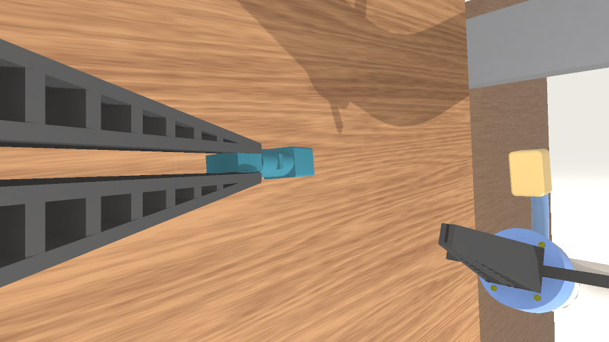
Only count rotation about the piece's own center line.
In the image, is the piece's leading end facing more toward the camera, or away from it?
away
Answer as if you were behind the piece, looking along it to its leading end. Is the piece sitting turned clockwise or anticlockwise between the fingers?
anticlockwise
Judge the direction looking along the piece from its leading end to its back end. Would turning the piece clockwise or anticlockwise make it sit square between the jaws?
anticlockwise
